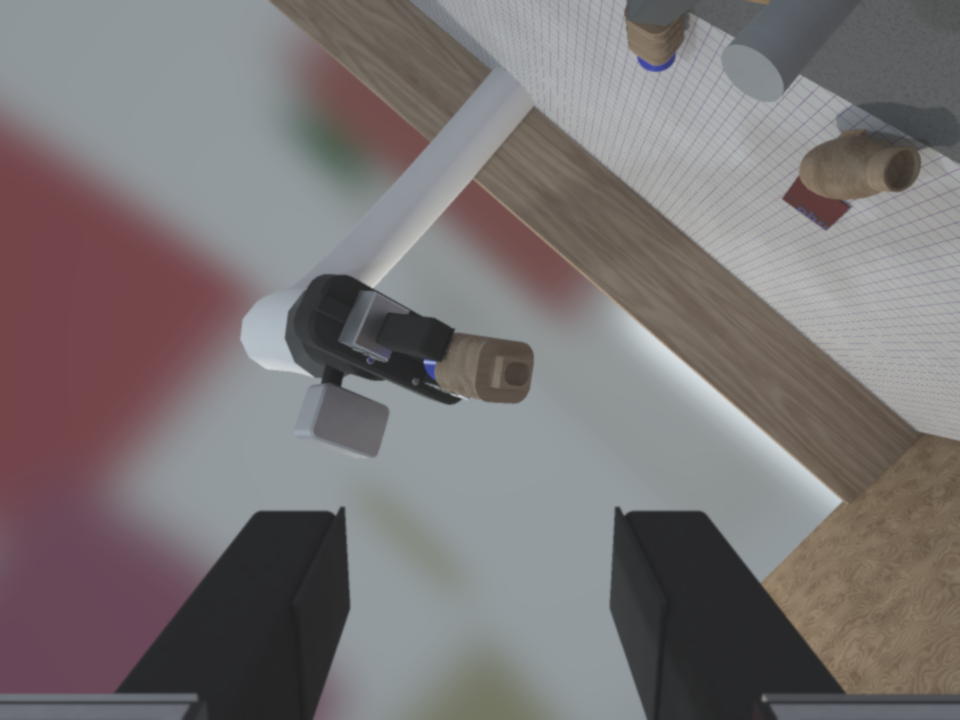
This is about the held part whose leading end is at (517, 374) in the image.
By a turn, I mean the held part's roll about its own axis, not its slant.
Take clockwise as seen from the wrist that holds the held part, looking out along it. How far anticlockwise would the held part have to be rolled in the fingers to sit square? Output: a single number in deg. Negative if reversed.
17

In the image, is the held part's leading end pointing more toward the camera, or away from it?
toward
